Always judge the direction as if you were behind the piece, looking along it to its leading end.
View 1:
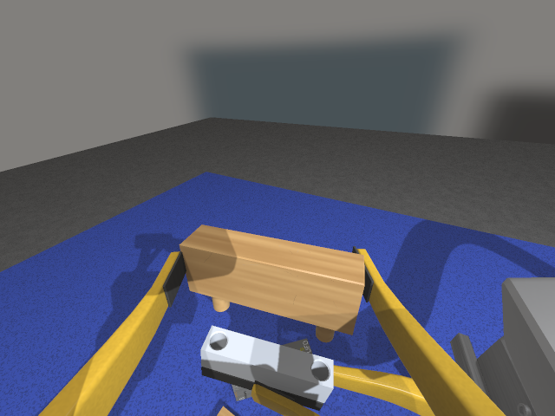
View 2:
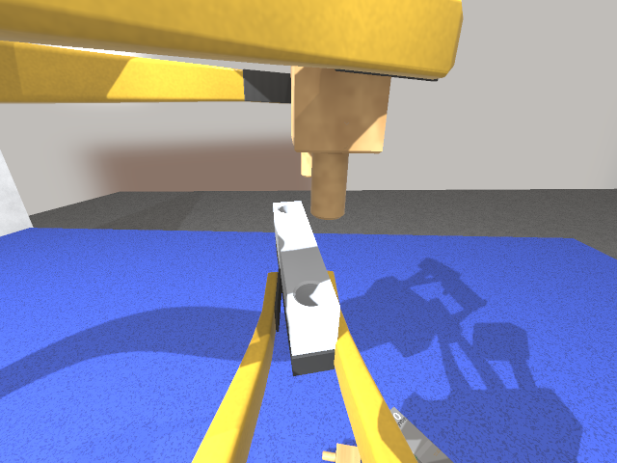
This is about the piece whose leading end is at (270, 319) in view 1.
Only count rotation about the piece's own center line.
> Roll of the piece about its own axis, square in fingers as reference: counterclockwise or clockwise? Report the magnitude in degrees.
19 degrees clockwise
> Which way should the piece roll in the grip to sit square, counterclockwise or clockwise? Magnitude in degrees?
19 degrees counterclockwise
